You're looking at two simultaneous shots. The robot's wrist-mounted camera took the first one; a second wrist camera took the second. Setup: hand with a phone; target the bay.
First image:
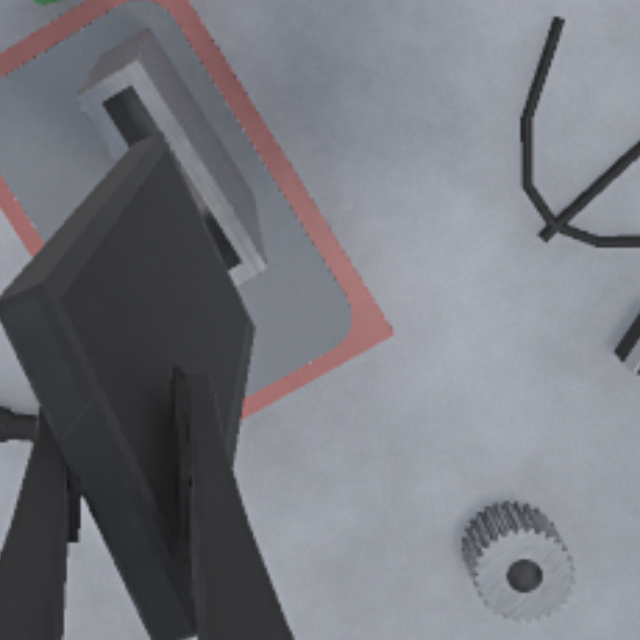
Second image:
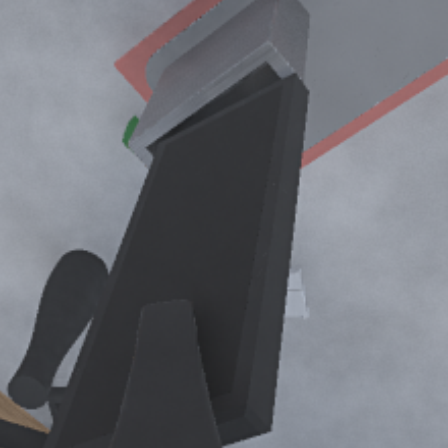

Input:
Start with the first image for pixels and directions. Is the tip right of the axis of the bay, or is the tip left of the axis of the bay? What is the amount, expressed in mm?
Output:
right, 6 mm

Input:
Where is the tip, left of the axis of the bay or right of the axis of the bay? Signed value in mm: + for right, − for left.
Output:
6

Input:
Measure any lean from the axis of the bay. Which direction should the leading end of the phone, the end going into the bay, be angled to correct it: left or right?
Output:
left

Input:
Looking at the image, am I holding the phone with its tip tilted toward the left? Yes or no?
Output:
No

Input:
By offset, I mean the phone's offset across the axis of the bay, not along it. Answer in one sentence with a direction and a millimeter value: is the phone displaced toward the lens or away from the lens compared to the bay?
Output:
It is displaced 8 mm away from the lens.

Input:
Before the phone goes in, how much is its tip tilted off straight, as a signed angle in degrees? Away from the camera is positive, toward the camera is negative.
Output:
+2°

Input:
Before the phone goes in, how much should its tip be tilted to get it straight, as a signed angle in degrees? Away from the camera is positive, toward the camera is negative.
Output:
-2°

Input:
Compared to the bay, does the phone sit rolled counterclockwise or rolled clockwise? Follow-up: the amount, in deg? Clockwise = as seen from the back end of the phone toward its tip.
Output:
clockwise, 6°

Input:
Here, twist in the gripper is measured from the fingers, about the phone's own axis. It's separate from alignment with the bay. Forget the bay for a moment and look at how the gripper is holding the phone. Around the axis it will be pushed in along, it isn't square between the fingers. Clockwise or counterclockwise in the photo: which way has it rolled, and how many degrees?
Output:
counterclockwise, 26 degrees

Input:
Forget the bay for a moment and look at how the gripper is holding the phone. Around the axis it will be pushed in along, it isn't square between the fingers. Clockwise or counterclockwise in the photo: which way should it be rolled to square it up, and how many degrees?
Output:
clockwise, 26 degrees

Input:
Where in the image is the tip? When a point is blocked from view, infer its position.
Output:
[194, 234]

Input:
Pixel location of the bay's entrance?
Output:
[172, 183]

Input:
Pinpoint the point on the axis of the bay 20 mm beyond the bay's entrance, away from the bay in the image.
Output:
[170, 205]

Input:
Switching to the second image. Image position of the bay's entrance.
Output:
[212, 115]

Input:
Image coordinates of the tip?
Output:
[231, 116]

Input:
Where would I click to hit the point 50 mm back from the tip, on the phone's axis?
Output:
[205, 219]

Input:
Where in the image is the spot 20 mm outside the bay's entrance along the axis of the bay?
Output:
[203, 144]

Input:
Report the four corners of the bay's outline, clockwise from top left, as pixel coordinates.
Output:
[145, 147], [266, 60], [283, 81], [162, 166]

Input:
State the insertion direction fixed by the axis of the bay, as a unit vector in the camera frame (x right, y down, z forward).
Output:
[0.18, -0.38, 0.91]

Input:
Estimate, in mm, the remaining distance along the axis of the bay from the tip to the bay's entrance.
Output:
13 mm

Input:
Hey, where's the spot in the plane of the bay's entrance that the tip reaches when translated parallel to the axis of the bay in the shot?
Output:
[236, 98]

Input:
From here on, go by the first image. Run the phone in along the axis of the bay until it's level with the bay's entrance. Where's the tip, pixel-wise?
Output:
[194, 218]

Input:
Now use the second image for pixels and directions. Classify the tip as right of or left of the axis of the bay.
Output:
right

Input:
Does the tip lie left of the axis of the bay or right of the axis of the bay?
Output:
right
